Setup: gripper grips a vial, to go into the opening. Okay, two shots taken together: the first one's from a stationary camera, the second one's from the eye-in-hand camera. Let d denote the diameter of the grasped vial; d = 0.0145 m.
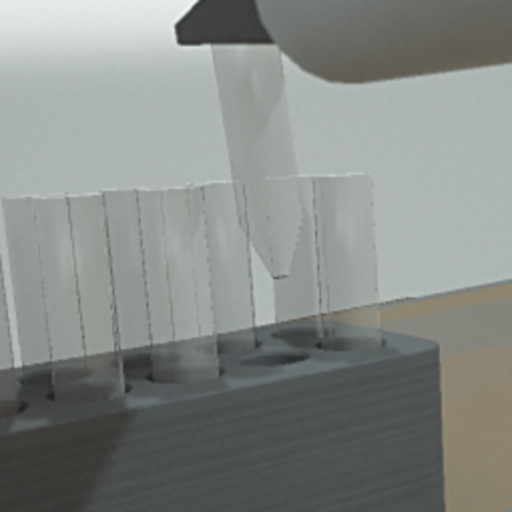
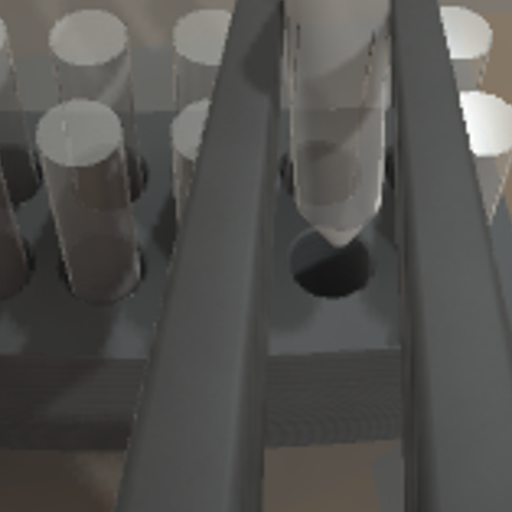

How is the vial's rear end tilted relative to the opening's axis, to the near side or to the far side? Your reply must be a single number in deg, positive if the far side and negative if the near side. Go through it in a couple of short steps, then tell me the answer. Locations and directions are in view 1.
If it were straight, the vial would be seen about 83° from end-on
It's seen about 81° from end-on
Its rear end leans 83 - 81 = 2° to the near side, so its leading end points to the far side
So: -2

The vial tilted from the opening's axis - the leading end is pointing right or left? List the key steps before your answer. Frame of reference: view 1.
Leading end at (280, 277)
50 mm back along its center line: (245, 47)
If it were straight, that would be at (264, 46)
The difference has a component of 19.0 px left
At about 4.66 px/mm, that's 19.0 / 4.66 = 4.1 mm
Its rear end leans asin(4.1 / 50) = 5° that way, so its leading end points right
So: Right

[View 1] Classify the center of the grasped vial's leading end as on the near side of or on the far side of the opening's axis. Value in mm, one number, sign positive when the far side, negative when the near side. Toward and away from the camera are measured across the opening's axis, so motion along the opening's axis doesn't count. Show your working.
View 1: leading end at (280, 277), opening at (272, 358)
View 2: leading end at (338, 238), opening at (331, 260)
Let g be the gap along the axis, d the offset away from view 1's camera, and s the offset to the right in view 1
s ≈ 3.0 mm
In view 1 it looks 18.1 mm out along the axis: 0.98 g + 0.2 d = 18.1
In view 2 it looks 4.2 mm out along the axis: 0.54 g + 0.8 d - 0.24 s = 4.2
Solving: g = 20.0 mm, d = -7.3 mm
So: -7.3

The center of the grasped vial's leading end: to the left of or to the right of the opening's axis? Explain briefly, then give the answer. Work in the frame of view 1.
Leading end at (280, 277), opening at (272, 358)
Gap along the axis ≈ 20.0 mm
Pushed straight in, it lands at (286, 363)
Its miss has a component of 13.0 px right
Scale that way ≈ 4.28 px/mm
Offset = 13.0 / 4.28 = 3.0 mm
So: Right
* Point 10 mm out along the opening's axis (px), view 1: (270, 316)
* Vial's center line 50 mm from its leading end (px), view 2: (336, 39)
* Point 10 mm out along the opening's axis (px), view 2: (335, 233)
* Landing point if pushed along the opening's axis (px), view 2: (330, 294)

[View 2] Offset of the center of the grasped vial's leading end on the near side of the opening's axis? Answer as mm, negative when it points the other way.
8.0

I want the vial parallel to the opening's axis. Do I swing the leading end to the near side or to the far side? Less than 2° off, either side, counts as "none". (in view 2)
none
